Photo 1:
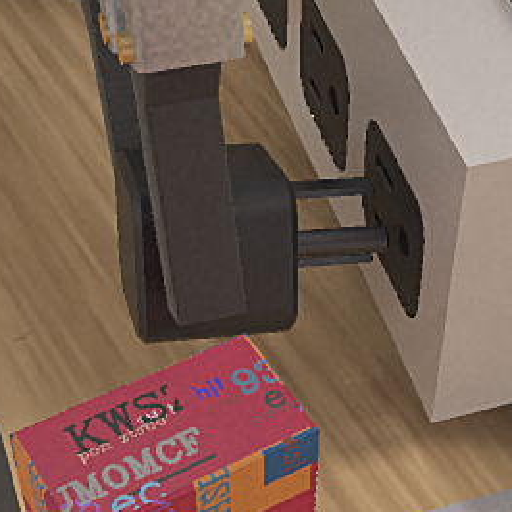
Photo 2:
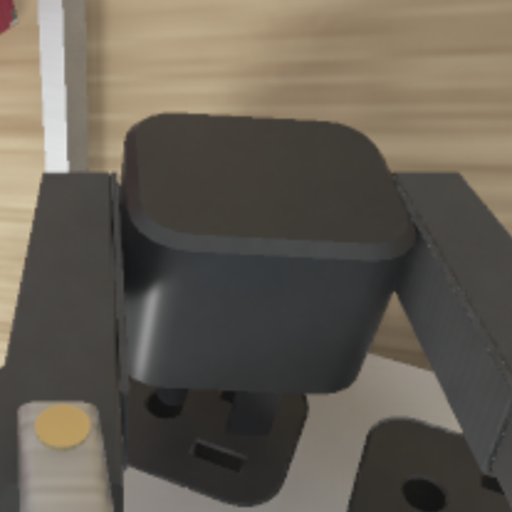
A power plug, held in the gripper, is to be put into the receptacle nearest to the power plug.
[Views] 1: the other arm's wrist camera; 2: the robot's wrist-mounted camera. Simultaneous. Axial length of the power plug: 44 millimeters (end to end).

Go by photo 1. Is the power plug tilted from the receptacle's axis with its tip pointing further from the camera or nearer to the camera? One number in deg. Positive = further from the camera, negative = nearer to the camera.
-1.3
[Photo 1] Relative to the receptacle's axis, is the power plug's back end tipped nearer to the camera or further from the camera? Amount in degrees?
1.3° further
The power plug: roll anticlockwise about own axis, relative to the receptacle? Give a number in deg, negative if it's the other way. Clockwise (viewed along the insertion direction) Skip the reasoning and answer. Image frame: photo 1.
25.9
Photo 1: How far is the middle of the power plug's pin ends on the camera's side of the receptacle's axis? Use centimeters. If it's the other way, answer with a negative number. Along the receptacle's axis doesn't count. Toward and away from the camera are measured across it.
-0.18
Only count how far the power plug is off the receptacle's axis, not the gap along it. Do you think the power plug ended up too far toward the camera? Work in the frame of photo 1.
No
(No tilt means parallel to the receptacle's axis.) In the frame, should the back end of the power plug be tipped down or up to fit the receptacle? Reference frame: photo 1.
down
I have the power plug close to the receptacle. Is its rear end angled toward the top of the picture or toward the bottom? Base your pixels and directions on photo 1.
Top
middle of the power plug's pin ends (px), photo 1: (377, 228)
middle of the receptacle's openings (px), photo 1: (391, 219)
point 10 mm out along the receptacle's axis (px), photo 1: (337, 229)
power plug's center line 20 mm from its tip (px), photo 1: (266, 235)
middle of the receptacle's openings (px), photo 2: (199, 415)
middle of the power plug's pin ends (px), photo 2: (208, 396)
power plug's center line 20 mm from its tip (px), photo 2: (230, 308)
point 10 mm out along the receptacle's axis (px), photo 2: (204, 368)
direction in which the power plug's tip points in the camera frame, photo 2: [-0.07, 0.77, 0.64]
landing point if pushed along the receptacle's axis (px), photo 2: (207, 407)
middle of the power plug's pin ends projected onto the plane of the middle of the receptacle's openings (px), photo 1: (389, 225)
